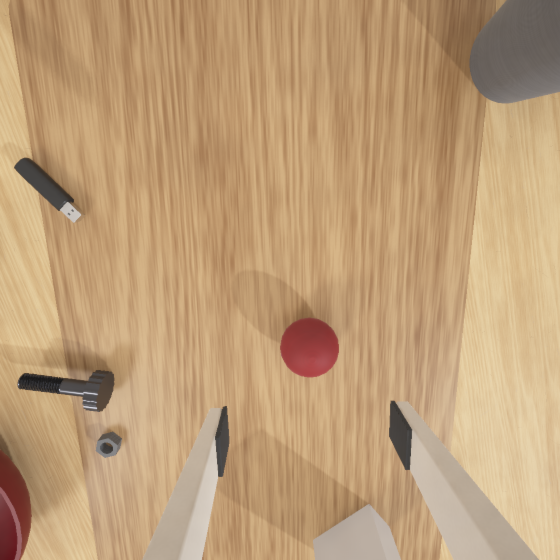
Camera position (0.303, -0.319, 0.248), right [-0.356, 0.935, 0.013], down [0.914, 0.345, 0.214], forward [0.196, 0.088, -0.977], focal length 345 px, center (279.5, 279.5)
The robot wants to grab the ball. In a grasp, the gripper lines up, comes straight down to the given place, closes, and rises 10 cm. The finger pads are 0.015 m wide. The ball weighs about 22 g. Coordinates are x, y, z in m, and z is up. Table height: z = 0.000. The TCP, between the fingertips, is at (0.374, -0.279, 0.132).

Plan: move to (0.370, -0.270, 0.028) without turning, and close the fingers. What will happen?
It slips out as the fingers close.
